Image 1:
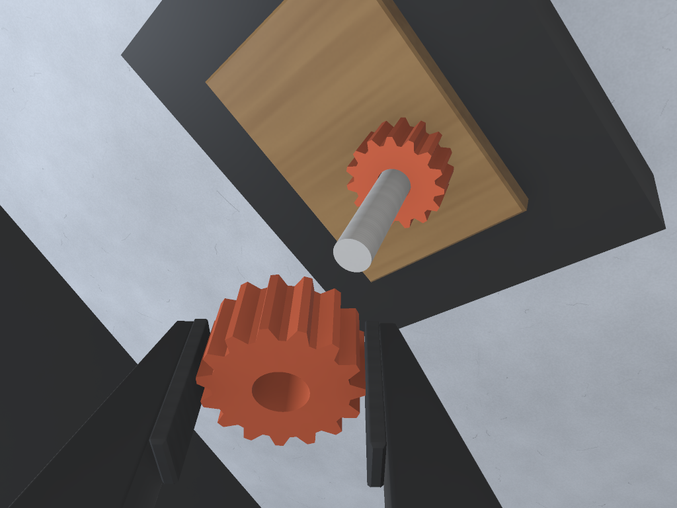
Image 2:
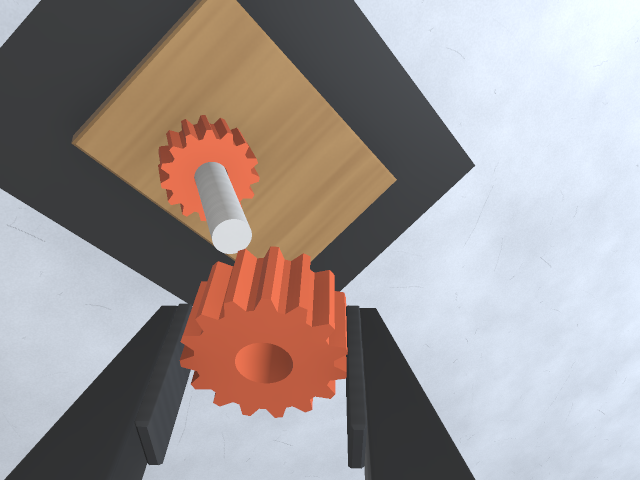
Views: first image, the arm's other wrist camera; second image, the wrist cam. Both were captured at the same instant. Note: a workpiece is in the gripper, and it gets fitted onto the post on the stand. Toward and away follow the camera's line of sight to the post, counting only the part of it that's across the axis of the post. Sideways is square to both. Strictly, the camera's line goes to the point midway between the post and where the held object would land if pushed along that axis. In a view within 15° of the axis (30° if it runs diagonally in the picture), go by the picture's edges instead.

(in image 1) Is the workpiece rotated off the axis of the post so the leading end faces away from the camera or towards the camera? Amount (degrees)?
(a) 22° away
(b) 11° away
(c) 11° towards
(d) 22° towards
b
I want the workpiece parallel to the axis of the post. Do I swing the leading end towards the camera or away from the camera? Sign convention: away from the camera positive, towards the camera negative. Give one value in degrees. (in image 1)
-11
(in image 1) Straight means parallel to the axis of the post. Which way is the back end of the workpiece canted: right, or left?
It's canted right.
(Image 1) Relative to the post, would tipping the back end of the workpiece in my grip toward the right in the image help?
No
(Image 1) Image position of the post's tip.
(352, 255)
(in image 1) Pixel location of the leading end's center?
(289, 334)
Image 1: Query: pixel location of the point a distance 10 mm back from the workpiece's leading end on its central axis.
(283, 376)
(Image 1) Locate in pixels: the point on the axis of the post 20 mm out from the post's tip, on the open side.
(316, 315)
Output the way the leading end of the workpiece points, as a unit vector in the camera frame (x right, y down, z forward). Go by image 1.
[0.02, -0.55, 0.83]
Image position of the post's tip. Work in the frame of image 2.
(232, 236)
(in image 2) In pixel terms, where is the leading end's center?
(272, 307)
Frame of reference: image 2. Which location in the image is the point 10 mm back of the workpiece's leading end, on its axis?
(266, 348)
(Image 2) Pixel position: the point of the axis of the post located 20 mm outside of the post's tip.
(250, 288)
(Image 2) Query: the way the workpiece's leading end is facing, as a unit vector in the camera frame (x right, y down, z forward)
[0.02, -0.55, 0.83]
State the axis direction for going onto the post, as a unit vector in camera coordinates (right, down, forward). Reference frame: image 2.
[-0.31, -0.49, 0.82]
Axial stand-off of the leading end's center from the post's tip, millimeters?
26.6 mm
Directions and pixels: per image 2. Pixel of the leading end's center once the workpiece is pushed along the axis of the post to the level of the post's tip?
(244, 236)
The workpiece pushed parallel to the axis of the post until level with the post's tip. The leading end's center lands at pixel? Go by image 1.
(340, 252)
